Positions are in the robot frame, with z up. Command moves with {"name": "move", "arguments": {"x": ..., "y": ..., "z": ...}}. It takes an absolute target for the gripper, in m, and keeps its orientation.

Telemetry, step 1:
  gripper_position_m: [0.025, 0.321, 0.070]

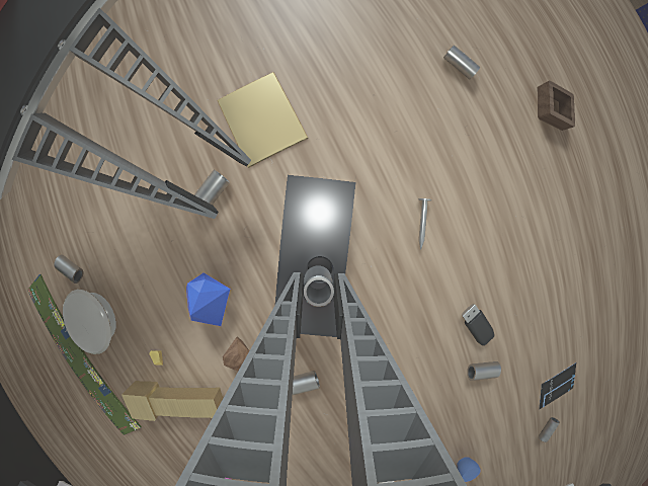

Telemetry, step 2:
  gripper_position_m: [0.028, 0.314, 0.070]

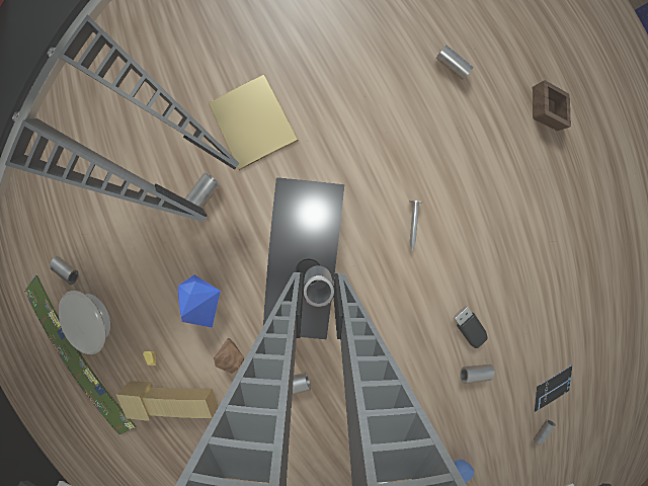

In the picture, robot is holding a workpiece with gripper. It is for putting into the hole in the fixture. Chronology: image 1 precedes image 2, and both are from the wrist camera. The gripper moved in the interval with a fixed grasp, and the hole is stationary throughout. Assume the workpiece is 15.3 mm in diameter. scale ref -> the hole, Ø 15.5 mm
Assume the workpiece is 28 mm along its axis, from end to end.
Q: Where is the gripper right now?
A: [0.028, 0.314, 0.070]
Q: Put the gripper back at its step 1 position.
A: {"name": "move", "arguments": {"x": 0.025, "y": 0.321, "z": 0.070}}
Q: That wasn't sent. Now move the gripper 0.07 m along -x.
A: {"name": "move", "arguments": {"x": -0.042, "y": 0.314, "z": 0.070}}
